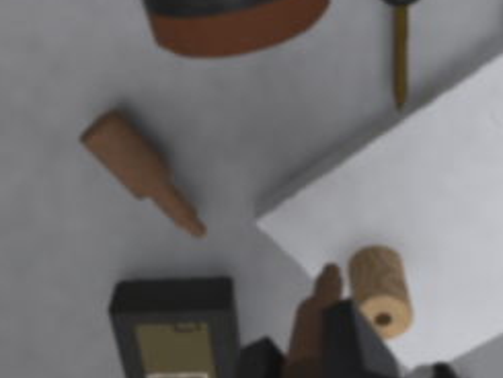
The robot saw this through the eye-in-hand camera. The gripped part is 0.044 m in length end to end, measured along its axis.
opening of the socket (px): (383, 319)
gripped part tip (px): (331, 268)
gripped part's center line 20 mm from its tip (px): (324, 314)
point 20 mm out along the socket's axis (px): (392, 374)
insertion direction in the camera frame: [-0.02, -0.56, 0.82]
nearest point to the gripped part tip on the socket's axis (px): (385, 335)
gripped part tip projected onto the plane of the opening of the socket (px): (330, 254)
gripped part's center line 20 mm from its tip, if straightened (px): (336, 325)
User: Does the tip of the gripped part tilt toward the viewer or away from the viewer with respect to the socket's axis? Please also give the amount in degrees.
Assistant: 9.6° away
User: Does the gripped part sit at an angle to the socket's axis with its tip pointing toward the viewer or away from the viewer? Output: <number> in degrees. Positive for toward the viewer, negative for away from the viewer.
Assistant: -9.6
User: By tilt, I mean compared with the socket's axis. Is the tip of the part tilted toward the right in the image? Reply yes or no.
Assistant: yes
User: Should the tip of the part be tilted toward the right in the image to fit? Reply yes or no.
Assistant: no
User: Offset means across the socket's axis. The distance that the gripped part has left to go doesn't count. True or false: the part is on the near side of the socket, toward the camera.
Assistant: True
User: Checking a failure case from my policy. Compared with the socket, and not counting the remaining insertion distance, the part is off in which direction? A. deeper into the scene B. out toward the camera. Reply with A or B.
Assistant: B
